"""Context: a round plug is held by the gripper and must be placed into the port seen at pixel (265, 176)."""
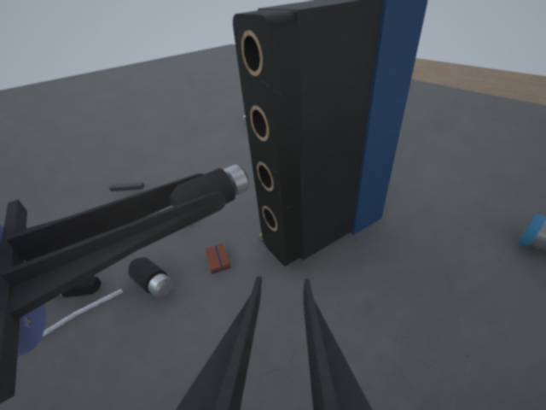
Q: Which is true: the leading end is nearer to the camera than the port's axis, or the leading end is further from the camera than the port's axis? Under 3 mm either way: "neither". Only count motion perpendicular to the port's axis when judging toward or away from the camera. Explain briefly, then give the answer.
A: Leading end at (243, 176), port at (265, 176)
Gap along the axis ≈ 25.7 mm
Pushed straight in, it lands at (275, 163)
Its miss has a component of 14.3 px nearer to the camera
Scale that way ≈ 0.57 px/mm
Offset = 14.3 / 0.57 = 25.1 mm
So: Nearer
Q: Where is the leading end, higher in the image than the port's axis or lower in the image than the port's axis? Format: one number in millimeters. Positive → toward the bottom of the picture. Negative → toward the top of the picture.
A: -6.2
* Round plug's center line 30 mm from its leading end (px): (203, 194)
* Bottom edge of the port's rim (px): (269, 188)
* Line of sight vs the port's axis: 66 degrees
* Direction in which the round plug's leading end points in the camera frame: [0.77, -0.43, 0.47]
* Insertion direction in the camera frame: [0.83, -0.39, 0.39]
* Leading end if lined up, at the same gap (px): (236, 188)
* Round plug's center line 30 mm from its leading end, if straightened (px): (201, 193)
